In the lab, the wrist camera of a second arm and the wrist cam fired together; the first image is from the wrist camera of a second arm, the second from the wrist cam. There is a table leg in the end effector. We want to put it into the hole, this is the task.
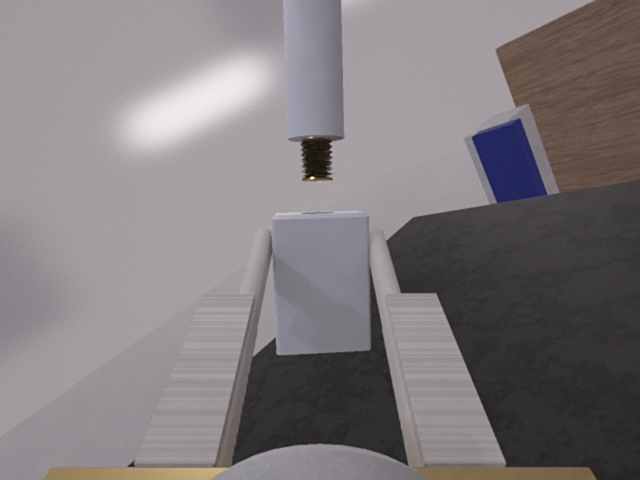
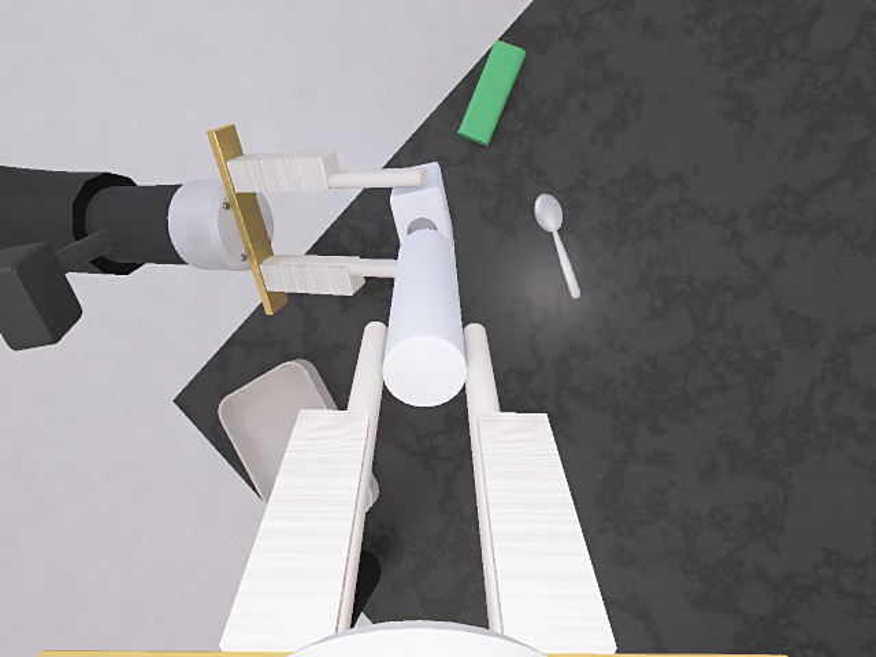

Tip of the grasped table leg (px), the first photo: [317, 180]
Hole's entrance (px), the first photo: [317, 212]
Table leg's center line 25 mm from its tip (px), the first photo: [315, 127]
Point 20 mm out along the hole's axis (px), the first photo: [316, 170]
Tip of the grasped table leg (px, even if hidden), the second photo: [426, 242]
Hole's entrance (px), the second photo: [422, 232]
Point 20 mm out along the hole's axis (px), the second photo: [421, 245]
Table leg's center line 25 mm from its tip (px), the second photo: [426, 260]
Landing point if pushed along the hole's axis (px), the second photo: [427, 232]
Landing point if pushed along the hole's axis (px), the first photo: [318, 212]
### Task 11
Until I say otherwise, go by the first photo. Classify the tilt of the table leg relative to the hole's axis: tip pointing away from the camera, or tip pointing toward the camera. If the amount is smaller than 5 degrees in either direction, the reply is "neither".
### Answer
neither
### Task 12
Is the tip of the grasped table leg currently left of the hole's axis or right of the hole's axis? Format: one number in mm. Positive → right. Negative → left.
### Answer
+0.5
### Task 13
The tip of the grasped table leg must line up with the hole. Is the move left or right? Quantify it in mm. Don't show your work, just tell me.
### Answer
Left, 0.5 mm
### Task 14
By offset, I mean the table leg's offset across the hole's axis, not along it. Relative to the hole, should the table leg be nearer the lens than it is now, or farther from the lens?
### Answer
Nearer
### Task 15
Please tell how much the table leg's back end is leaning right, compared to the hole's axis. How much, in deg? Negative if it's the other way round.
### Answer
0
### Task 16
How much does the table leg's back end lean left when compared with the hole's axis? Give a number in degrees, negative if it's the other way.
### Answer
0
